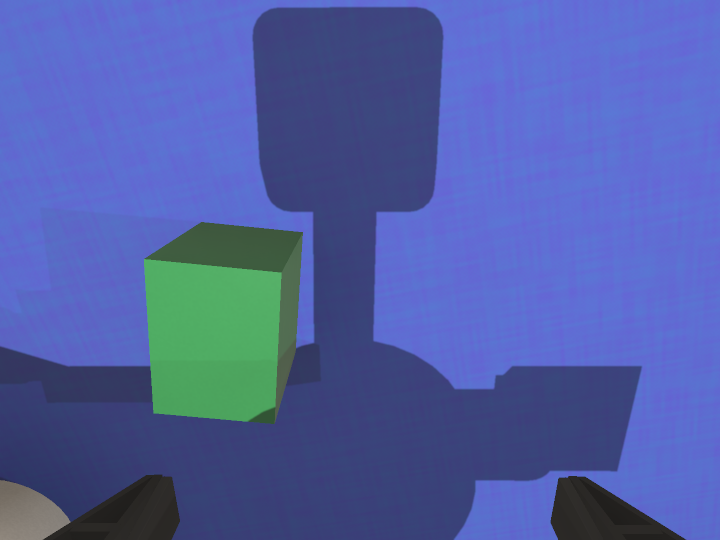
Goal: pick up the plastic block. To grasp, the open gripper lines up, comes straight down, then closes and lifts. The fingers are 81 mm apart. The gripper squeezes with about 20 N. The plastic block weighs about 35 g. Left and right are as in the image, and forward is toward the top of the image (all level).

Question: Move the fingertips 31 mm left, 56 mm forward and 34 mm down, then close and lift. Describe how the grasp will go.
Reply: It slips out as the fingers close.

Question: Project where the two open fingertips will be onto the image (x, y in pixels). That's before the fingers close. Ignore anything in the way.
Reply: (74, 208) and (402, 207)

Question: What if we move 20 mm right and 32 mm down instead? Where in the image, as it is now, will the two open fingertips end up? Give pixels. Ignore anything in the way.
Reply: (293, 407) and (579, 407)

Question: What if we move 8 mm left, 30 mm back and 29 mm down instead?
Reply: (201, 496) and (471, 497)

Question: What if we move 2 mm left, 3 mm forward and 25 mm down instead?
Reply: (204, 412) and (508, 413)

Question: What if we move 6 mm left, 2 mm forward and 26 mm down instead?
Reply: (190, 413) and (491, 414)
